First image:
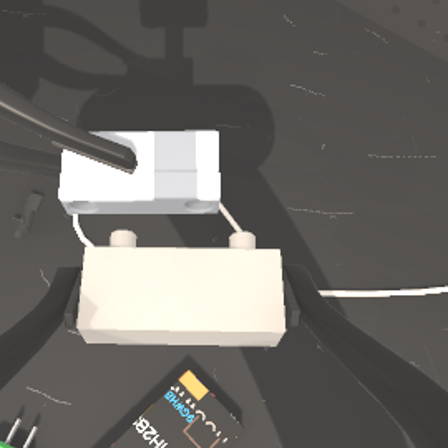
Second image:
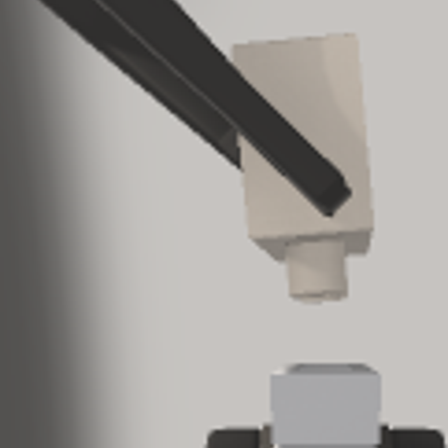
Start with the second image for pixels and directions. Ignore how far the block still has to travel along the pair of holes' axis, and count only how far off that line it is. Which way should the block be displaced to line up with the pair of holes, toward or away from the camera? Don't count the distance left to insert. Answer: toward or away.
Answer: toward

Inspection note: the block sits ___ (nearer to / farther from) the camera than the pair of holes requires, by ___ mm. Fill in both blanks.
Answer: Farther from, 14.5 mm

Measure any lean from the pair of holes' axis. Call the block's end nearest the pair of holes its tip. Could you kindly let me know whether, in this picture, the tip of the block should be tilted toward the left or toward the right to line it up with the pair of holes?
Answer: The tip should be tilted toward the left.

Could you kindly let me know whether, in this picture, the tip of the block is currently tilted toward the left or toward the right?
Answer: The tip is tilted toward the right.
